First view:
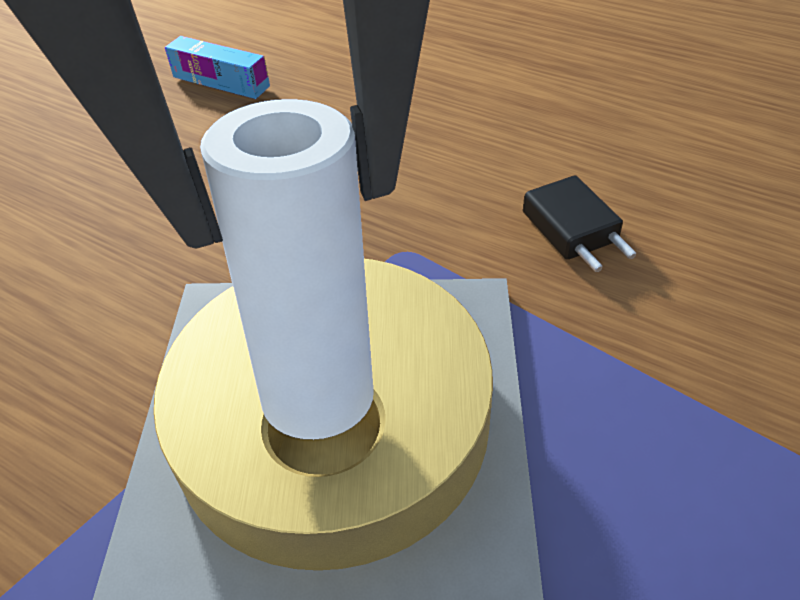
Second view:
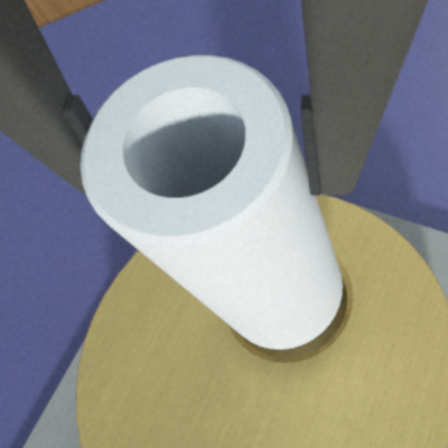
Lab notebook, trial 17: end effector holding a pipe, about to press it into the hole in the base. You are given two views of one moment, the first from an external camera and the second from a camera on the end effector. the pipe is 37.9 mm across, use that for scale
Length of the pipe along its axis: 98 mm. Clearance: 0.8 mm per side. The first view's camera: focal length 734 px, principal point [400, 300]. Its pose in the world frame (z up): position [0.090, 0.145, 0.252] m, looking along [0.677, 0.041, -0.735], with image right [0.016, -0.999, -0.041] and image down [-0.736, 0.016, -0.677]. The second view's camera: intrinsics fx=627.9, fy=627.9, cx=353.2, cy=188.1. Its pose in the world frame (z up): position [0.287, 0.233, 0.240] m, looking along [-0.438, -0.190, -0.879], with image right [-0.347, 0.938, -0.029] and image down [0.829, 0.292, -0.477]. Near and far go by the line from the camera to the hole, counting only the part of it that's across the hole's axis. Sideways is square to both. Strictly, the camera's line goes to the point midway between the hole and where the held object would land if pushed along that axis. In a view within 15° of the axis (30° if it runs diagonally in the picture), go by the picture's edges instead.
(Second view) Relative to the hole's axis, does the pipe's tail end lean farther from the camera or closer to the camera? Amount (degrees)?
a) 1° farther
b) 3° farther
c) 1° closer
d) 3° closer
d
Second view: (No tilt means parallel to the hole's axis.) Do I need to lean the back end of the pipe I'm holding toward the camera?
No.
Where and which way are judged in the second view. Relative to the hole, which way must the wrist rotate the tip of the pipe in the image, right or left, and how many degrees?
Left, 4 degrees
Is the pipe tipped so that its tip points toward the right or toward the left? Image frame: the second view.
Its tip points toward the right.
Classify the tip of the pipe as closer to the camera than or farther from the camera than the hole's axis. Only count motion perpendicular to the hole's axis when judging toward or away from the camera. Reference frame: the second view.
closer
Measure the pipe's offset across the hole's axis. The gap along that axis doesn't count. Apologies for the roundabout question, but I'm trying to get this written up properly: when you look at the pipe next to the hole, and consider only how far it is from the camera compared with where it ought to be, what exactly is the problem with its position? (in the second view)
It's too close to the camera
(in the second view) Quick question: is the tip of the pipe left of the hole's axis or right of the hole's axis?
left
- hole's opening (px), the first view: [323, 420]
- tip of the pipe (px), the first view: [317, 393]
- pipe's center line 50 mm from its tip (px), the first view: [300, 281]
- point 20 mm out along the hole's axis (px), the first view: [316, 387]
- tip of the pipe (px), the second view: [282, 288]
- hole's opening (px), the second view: [288, 297]
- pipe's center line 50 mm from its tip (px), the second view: [246, 234]
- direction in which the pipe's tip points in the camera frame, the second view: [0.07, 0.41, 0.91]
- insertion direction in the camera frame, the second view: [0.03, 0.48, 0.88]
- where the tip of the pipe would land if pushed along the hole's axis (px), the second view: [288, 302]
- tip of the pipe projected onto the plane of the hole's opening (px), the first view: [322, 417]
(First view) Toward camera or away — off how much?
1.6 mm away from the camera.
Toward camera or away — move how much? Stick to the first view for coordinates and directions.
1.6 mm toward the camera.
